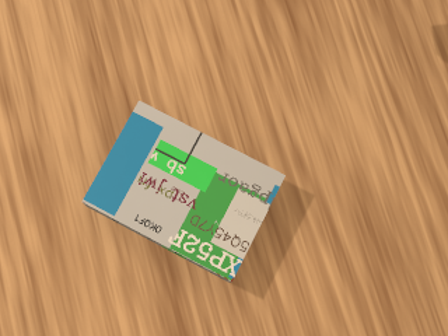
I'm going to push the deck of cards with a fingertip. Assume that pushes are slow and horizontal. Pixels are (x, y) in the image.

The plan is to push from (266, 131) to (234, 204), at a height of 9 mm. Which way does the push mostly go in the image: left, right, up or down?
down

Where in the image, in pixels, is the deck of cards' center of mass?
(183, 191)

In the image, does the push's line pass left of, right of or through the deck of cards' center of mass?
Right of it

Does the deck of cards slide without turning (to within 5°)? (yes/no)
no
